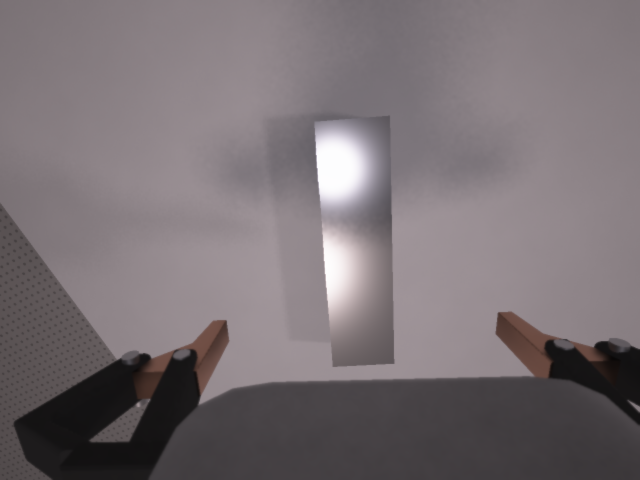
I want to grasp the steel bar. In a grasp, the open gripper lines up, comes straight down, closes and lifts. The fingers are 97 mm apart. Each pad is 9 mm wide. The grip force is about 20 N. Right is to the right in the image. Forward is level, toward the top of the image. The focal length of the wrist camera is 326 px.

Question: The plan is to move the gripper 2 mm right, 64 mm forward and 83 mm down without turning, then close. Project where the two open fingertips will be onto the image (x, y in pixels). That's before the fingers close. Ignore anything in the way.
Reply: (265, 150) and (440, 142)

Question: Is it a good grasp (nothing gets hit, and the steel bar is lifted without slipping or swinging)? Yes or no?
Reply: No

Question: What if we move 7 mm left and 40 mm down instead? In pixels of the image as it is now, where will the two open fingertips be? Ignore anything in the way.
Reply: (238, 286) and (440, 280)

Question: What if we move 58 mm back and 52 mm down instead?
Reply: (262, 372) and (434, 368)

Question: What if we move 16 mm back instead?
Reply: (231, 369) and (490, 362)

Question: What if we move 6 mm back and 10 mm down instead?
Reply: (236, 330) and (481, 323)
